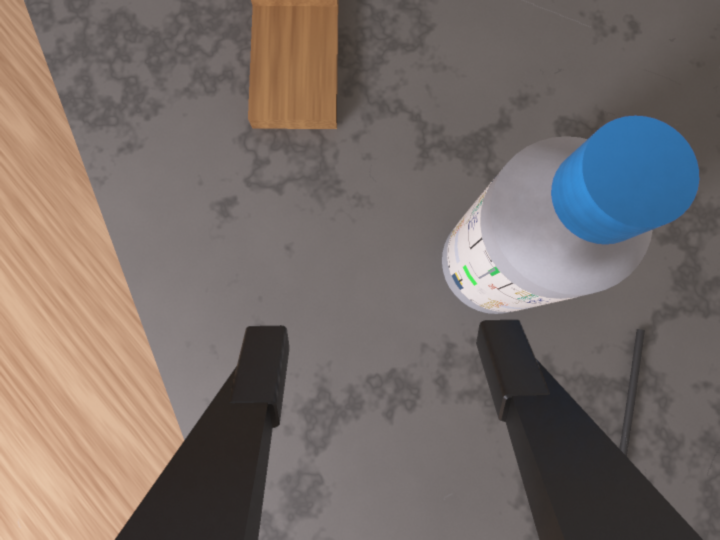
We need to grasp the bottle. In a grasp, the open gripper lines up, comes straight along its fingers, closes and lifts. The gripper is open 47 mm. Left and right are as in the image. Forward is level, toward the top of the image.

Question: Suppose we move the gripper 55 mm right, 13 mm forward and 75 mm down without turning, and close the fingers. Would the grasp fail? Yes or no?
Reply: Yes

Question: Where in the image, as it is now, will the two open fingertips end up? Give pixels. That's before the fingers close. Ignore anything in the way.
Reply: (450, 307) and (566, 304)

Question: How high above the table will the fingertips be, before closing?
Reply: 42 mm

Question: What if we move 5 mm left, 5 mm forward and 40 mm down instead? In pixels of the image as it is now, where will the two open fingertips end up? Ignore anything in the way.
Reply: (290, 325) and (432, 321)

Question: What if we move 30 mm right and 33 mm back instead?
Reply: (412, 478) and (608, 472)

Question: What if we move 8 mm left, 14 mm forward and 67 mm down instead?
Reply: (291, 304) and (412, 301)
